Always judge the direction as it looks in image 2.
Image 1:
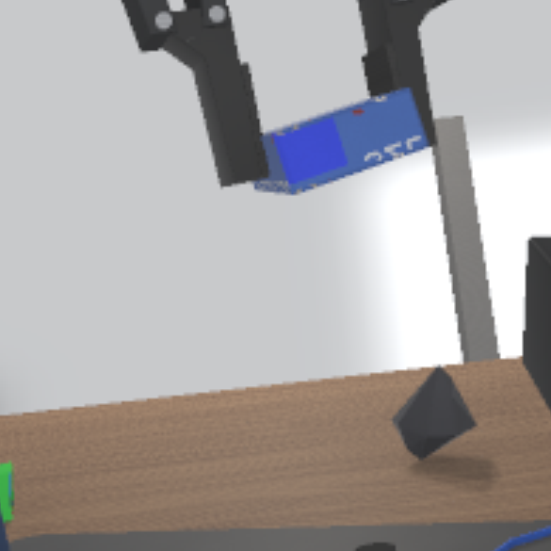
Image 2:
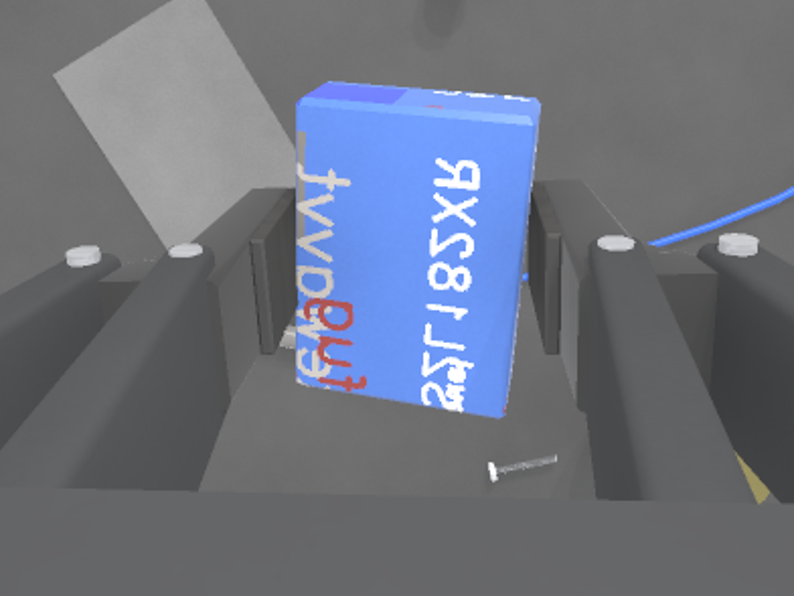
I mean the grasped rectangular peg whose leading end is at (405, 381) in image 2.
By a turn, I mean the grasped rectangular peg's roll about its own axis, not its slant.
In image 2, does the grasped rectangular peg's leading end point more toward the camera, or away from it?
Away

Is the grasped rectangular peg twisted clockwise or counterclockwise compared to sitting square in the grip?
Clockwise
